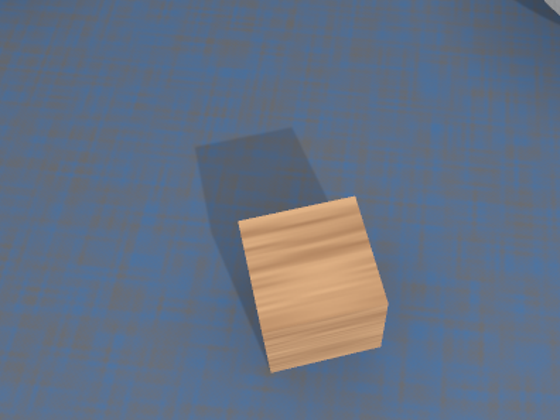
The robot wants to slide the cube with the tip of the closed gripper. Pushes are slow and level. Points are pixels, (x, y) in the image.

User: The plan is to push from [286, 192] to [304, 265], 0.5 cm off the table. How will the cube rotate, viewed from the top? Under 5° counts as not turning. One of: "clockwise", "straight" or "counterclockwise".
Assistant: straight
